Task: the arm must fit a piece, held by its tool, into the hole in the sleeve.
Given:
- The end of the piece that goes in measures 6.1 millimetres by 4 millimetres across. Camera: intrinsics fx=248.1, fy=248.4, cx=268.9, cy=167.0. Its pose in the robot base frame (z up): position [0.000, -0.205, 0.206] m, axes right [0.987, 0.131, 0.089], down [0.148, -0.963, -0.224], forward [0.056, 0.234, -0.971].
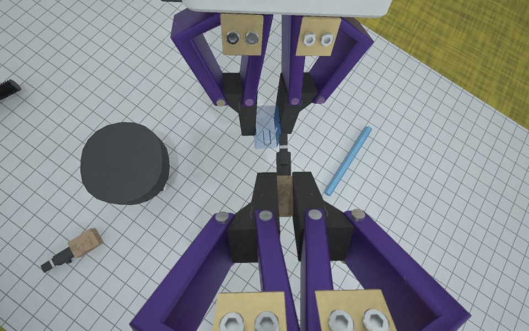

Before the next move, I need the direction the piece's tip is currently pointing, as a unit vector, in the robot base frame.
[-0.13, 0.99, -0.04]

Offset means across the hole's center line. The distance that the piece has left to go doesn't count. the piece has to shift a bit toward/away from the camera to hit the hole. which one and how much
away, 35.9 mm

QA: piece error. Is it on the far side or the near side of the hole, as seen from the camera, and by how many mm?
Near side, 35.9 mm

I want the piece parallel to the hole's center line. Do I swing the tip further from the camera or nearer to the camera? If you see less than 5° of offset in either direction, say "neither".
neither

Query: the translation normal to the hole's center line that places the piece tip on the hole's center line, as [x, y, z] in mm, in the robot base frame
[-3.7, -1.5, -36.8]

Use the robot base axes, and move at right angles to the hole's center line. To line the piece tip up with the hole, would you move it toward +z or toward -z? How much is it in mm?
36.8 mm -z

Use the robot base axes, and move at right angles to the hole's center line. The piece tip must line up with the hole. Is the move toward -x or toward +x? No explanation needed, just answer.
-x

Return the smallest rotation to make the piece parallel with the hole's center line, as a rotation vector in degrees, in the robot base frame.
[1, 0, 6]

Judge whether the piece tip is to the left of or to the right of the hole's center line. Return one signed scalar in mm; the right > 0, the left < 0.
9.2

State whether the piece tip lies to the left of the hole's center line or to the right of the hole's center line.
right

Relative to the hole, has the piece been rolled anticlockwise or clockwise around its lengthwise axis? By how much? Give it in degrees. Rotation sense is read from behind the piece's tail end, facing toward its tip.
Can't tell exactly from this view: probably between 7° clockwise and 32° anticlockwise. A closer look or another angle would help.

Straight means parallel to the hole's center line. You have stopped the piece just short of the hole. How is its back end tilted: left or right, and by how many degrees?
Left, 6°

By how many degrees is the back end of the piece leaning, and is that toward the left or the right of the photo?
6°, toward the left.

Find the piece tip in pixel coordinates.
[283, 135]

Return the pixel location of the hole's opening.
[267, 144]

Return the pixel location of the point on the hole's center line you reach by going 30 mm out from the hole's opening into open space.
[272, 190]

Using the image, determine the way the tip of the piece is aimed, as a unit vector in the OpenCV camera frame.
[0.00, -0.97, 0.26]

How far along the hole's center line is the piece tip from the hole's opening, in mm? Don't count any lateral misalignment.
8.2 mm

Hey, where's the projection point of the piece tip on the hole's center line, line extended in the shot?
[268, 156]

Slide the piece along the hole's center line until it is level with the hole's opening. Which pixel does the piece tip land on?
[281, 120]

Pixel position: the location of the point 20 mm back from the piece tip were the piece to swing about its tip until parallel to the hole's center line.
[287, 174]
